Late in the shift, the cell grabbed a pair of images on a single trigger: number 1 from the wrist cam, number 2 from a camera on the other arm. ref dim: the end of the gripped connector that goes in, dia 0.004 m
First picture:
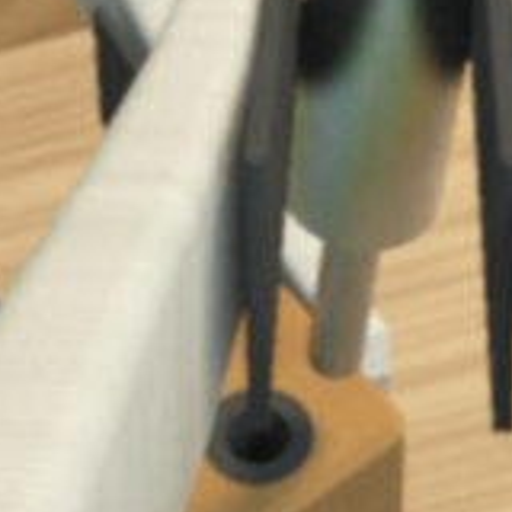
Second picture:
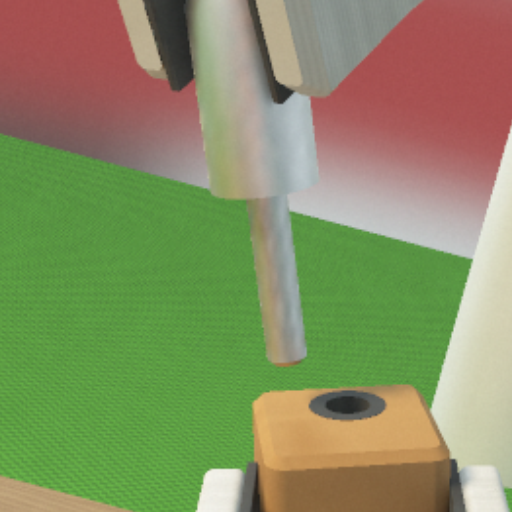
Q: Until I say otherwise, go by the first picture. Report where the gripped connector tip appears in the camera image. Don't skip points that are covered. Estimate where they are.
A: [334, 360]
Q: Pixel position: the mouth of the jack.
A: [257, 435]
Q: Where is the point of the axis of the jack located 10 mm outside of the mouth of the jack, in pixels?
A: [254, 348]
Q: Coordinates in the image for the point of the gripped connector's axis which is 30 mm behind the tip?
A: [381, 56]
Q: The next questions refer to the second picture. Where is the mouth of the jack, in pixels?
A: [347, 405]
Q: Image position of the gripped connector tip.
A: [288, 361]
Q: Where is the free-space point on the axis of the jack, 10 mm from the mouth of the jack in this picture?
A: [347, 311]
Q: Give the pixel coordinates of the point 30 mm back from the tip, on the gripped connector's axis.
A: [248, 59]
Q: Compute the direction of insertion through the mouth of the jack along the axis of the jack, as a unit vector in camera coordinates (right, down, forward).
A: [0.00, 0.93, 0.37]
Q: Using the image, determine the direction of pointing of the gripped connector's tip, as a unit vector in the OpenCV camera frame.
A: [0.11, 0.93, 0.34]
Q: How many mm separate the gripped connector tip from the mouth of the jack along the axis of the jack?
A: 4.6 mm
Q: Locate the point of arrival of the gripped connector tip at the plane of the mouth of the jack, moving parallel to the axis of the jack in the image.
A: [288, 404]
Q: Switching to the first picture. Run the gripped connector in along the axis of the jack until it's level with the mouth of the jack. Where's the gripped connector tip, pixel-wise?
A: [334, 400]
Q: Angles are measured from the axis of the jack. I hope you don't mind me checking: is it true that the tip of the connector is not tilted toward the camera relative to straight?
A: No
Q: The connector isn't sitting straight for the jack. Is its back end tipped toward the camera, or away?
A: Away
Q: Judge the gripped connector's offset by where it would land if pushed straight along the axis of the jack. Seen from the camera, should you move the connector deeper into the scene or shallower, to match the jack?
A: Shallower
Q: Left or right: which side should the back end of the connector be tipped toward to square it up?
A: Left
